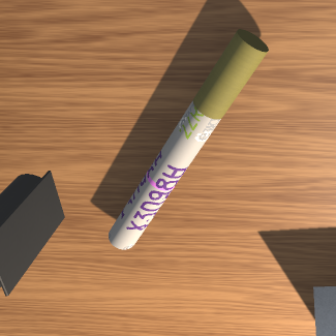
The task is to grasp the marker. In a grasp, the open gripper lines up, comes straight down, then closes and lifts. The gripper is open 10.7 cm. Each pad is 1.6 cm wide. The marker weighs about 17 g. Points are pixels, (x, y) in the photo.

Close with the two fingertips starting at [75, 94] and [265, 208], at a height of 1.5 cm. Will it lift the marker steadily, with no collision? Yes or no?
No
